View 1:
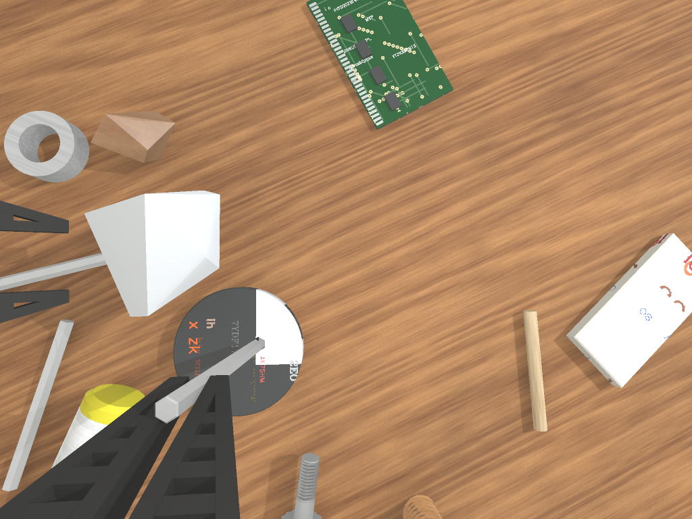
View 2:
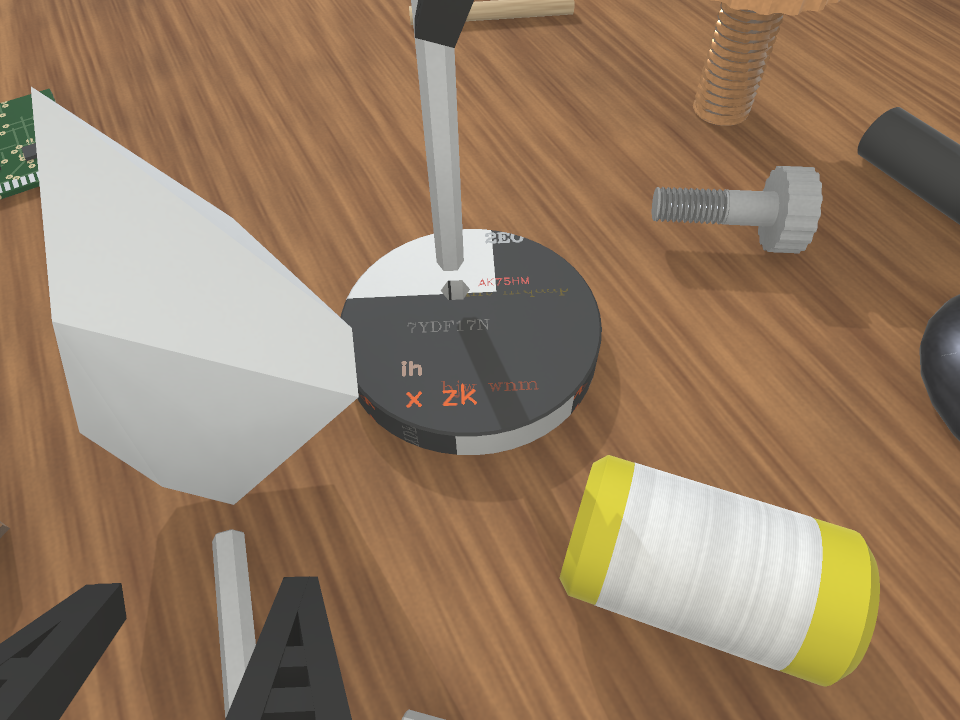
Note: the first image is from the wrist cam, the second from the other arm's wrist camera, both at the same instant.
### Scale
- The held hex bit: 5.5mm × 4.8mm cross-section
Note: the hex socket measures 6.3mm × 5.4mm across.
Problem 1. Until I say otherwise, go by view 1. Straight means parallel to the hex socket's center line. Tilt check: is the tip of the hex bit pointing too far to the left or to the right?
right

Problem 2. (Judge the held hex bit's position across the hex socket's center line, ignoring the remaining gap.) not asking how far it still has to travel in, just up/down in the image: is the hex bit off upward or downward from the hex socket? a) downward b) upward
b

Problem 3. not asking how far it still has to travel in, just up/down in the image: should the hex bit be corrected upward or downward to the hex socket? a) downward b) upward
a
